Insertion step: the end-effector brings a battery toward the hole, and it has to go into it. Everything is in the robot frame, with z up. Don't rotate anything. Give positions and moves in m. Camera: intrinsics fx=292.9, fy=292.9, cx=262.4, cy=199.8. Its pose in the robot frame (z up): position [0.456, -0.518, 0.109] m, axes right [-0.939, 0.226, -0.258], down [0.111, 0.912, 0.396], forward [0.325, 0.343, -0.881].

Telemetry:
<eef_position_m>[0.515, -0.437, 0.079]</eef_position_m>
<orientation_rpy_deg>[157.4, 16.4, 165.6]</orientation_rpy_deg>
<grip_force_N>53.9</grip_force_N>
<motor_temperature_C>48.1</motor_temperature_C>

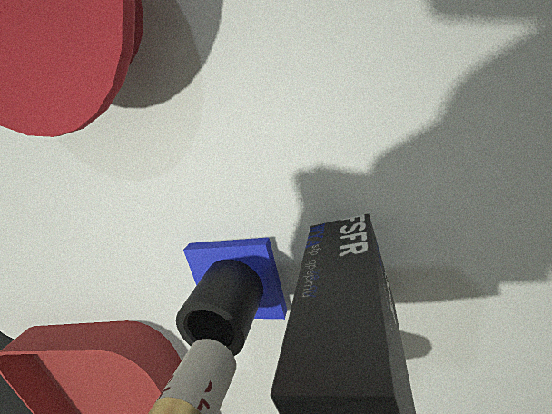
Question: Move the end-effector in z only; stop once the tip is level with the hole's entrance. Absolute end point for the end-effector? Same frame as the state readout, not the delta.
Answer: [0.515, -0.437, 0.070]
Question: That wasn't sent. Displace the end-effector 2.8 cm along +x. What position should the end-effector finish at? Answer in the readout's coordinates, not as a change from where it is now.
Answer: [0.543, -0.437, 0.079]
